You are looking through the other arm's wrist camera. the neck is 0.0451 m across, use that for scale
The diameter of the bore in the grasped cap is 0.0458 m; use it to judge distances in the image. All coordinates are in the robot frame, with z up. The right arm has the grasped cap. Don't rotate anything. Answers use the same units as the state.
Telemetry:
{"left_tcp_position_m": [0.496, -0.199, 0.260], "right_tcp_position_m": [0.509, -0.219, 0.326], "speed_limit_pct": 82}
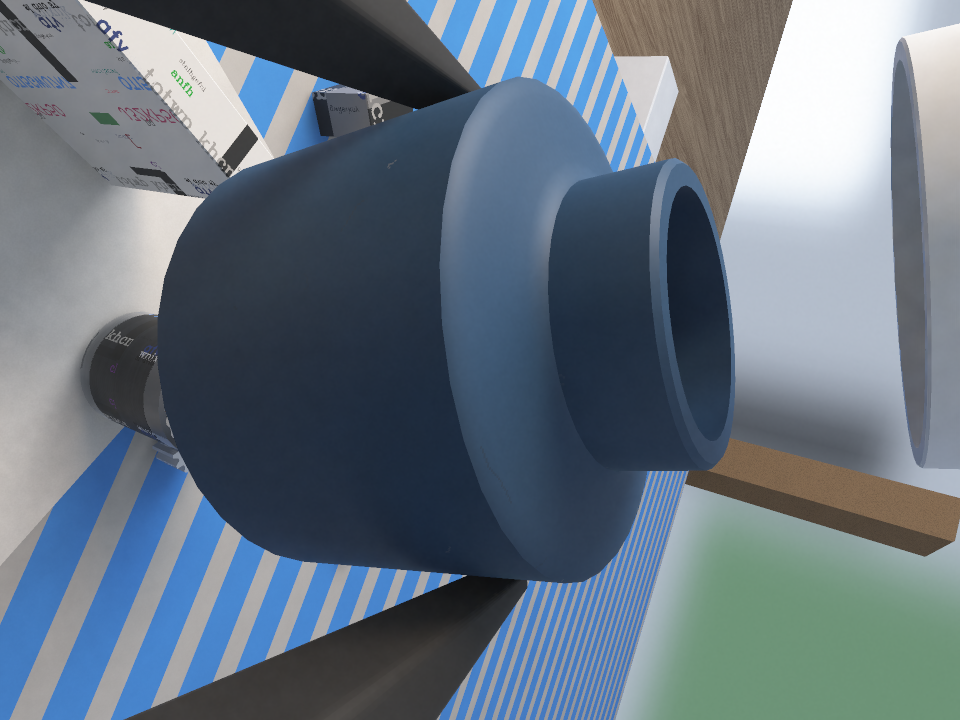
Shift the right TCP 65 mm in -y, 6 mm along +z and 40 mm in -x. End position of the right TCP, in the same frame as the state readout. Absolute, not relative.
[0.469, -0.284, 0.332]
